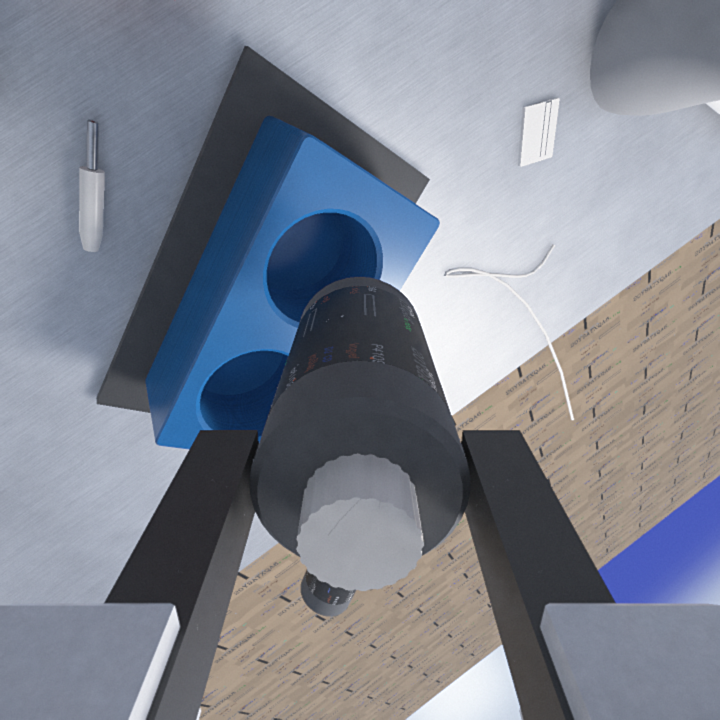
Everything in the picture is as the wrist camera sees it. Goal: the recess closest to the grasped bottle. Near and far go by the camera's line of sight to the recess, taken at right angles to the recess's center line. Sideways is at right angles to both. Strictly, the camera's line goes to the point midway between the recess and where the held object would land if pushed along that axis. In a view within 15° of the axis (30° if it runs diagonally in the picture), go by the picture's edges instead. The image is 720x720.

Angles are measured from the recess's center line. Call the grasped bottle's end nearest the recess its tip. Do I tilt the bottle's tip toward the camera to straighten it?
Yes.
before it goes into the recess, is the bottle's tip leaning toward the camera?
no
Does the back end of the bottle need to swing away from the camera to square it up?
Yes
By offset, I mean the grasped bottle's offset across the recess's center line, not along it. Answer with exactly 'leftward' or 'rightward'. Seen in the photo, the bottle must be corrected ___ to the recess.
rightward
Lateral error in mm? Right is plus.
-7 mm
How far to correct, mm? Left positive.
-7 mm
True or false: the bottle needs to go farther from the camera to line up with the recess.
False
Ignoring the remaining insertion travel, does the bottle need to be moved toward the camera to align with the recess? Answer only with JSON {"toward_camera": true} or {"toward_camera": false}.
{"toward_camera": true}
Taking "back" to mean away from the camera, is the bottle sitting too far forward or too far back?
too far back
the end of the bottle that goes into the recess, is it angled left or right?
right
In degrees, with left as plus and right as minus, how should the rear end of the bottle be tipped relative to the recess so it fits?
-14°
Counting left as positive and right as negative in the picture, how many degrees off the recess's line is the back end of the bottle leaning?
14°
